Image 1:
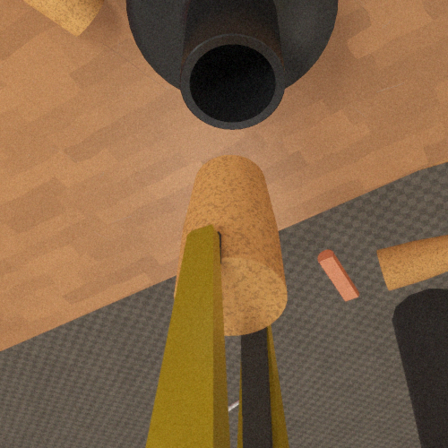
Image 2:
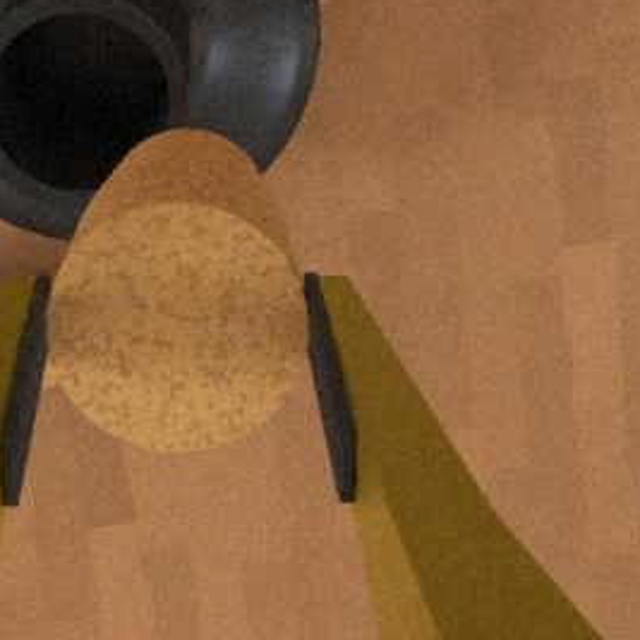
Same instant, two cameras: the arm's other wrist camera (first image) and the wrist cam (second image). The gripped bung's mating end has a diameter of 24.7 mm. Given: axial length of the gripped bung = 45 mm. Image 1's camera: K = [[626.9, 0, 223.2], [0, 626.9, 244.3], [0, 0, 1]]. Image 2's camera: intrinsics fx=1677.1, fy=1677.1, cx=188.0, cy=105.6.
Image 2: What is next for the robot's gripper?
Move the gripped bung 15.2 mm left and 7.3 mm toward the top of the picture. Then guide it straight in.

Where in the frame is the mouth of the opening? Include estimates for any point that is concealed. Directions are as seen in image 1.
[232, 85]

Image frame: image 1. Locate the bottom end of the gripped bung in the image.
[230, 184]

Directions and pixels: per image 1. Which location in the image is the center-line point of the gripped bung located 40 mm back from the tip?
[230, 284]

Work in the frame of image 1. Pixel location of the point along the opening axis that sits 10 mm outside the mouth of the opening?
[232, 102]

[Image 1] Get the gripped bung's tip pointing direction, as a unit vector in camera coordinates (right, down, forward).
[0.00, -0.67, 0.75]

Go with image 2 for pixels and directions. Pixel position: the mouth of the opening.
[78, 102]

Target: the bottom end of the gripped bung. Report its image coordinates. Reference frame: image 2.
[187, 206]

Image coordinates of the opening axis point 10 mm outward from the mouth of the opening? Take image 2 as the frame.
[73, 119]

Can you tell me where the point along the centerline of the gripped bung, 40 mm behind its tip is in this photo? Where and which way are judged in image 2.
[178, 313]

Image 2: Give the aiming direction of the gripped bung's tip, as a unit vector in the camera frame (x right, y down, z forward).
[0.02, -0.22, 0.98]

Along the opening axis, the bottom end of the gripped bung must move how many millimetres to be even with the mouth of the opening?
26.0 mm

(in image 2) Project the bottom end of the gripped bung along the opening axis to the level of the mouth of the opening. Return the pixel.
[187, 153]

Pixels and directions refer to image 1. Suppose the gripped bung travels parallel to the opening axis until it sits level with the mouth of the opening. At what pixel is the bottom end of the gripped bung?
[229, 133]
